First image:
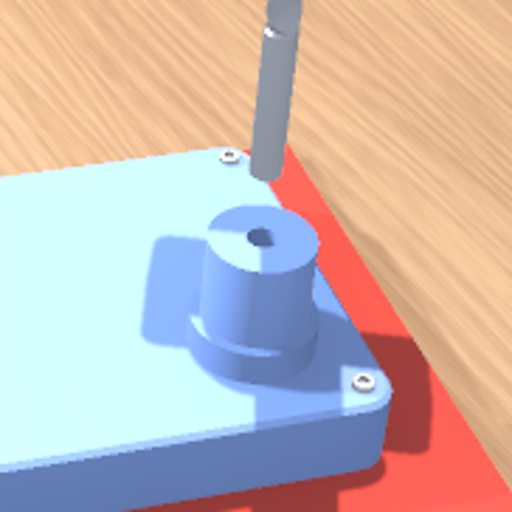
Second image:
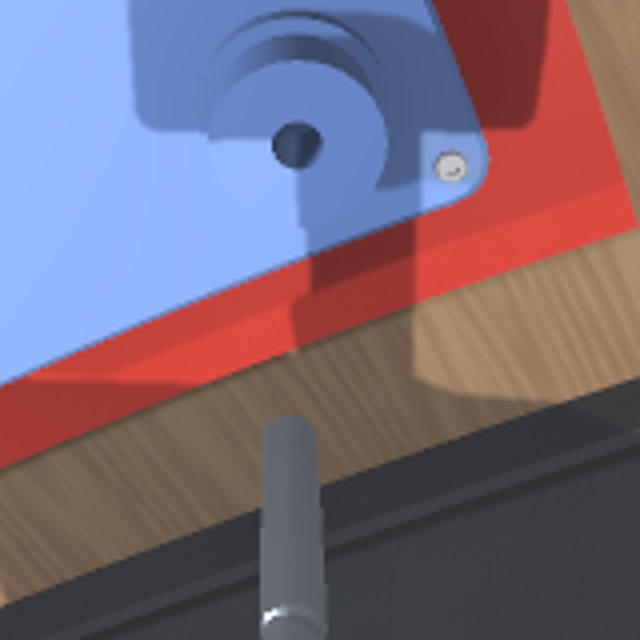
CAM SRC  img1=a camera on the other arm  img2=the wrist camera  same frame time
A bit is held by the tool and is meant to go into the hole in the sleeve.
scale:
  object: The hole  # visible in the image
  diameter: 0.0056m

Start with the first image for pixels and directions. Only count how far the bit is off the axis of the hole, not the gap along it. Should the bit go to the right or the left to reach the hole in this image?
The right

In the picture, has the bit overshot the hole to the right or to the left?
It has overshot to the left.

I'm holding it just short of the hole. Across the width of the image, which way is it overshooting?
To the left.

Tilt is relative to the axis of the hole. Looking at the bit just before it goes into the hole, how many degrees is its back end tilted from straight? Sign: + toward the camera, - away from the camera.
+5°

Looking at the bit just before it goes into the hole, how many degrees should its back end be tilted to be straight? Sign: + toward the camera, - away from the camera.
-5°

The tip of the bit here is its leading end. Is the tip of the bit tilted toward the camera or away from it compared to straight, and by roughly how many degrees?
Away from the camera, 5°

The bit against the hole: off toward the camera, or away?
toward the camera

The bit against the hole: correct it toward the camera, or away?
away

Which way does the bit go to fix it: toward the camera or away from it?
Away from the camera, 21.1 mm.
